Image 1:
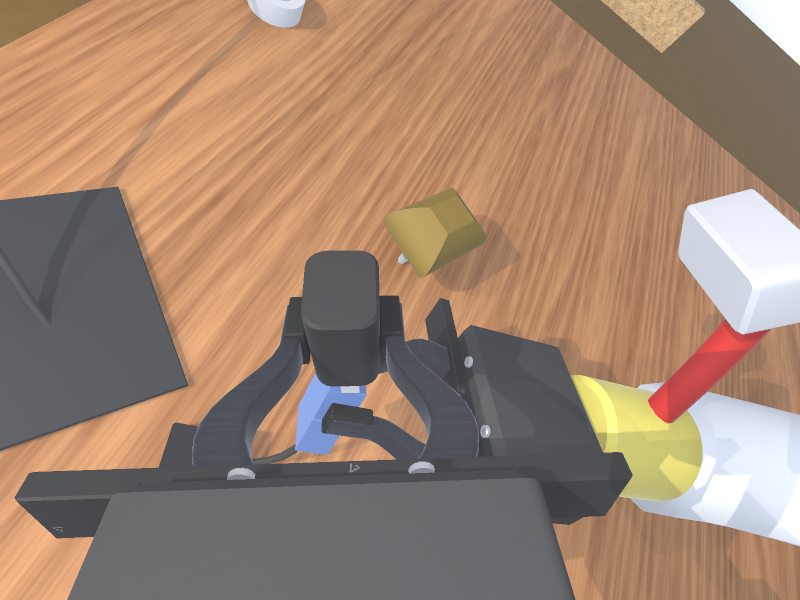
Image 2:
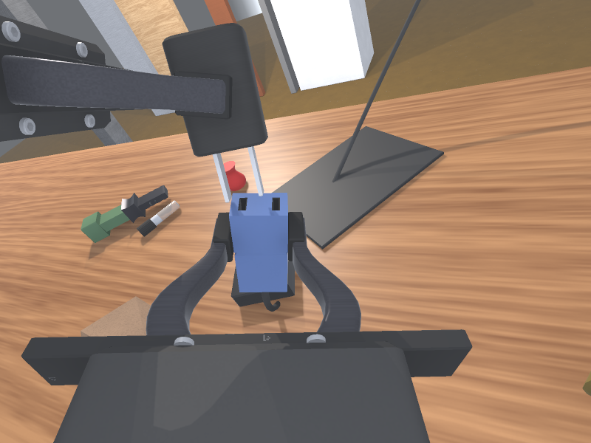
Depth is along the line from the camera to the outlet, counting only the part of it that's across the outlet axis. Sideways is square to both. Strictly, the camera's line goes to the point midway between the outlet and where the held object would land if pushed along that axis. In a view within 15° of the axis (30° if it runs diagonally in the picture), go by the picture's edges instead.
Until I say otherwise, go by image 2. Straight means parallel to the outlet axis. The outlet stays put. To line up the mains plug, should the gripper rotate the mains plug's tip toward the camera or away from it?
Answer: Rotate the tip 23.7° away from the camera.

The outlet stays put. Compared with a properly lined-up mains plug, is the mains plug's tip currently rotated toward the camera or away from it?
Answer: The tip is rotated 23.7° toward the camera.

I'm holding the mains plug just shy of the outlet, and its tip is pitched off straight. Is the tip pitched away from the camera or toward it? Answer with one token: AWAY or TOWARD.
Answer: TOWARD

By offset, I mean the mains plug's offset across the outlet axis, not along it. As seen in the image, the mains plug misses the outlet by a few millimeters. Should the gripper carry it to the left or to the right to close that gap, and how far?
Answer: To the right, 5 mm

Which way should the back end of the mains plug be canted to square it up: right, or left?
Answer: It should be canted right.

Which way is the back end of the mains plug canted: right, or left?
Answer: It's canted left.
